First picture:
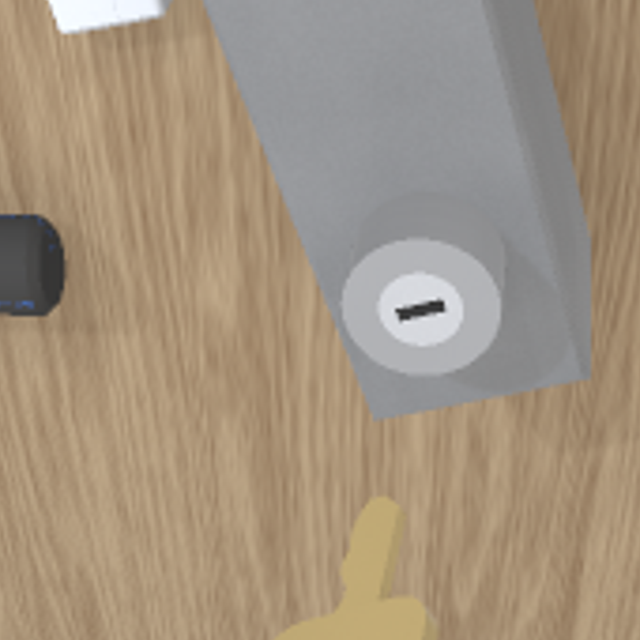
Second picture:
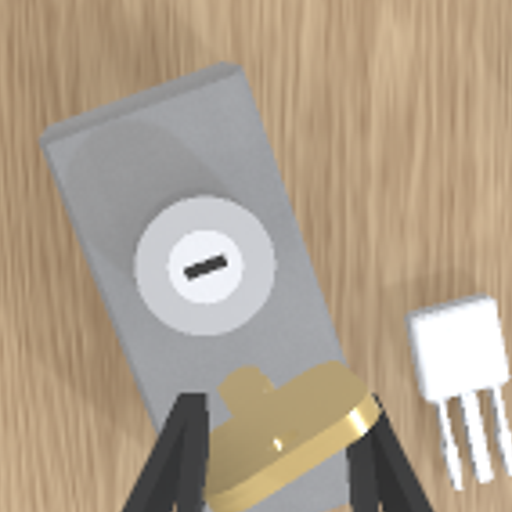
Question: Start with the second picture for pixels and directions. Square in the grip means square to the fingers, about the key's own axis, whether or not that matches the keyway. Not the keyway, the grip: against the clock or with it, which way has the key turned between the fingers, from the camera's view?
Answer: against
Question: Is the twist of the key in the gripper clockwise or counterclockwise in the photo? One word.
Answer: counterclockwise
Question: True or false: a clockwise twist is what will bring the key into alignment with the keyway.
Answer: True
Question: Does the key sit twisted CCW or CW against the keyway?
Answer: It sits twisted 11° CCW.
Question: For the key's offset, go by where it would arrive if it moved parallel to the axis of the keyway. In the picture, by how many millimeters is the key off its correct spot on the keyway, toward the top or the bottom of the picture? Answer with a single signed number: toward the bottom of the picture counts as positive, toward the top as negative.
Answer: +7 mm
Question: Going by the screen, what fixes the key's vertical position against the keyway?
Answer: Bring it higher
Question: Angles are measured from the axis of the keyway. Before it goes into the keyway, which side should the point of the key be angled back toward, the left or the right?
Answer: It should be angled back toward the right.
